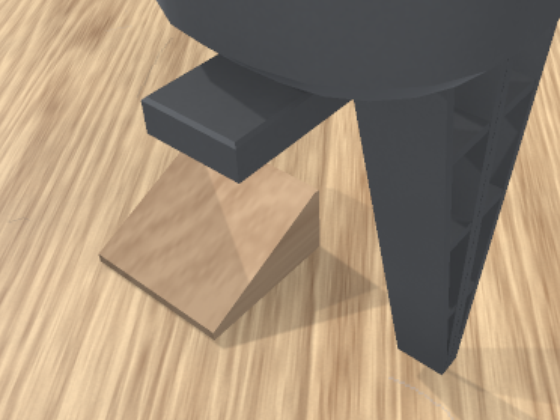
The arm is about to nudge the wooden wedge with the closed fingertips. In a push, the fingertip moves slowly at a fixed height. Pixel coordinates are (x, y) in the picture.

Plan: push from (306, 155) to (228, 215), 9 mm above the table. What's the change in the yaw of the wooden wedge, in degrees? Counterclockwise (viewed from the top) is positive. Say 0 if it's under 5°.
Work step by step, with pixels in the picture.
In the picture, it goes mostly left.
The center of mass is at (222, 223).
The push's line passes through the center of mass.
Pushing left, through the center of mass, slides it with almost no turn.
Answer: 0
